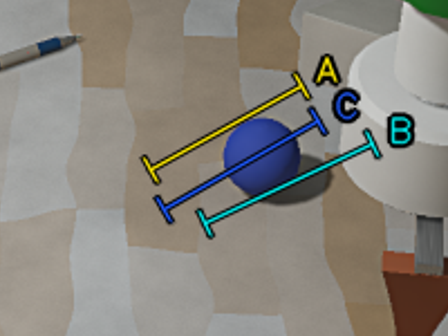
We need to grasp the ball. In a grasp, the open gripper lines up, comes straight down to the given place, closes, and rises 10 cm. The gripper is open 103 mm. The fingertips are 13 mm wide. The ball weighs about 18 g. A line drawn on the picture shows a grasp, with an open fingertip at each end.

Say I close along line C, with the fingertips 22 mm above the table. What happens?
It's held firmly, and lifts cleanly.
